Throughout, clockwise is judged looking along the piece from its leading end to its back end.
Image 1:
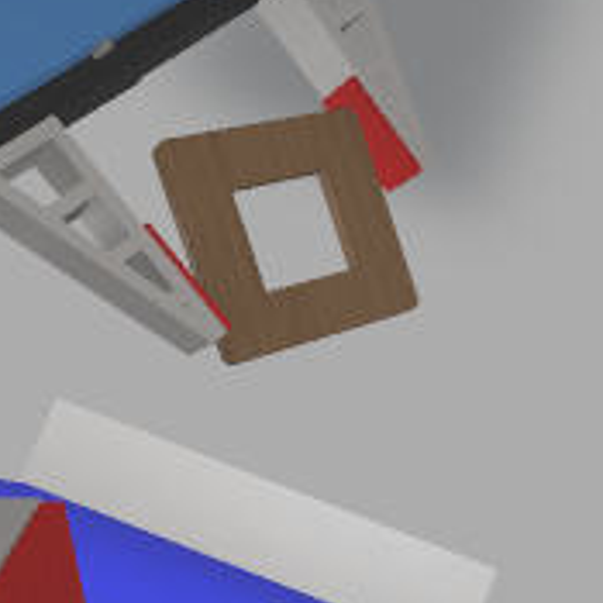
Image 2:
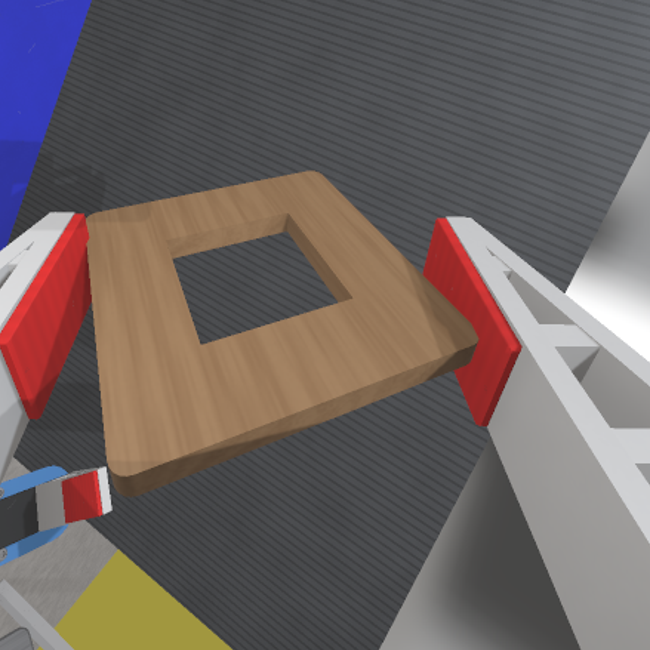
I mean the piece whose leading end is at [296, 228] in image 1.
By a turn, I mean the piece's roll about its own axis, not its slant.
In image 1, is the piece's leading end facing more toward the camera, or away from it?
toward
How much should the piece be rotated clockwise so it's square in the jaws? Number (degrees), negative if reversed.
-22
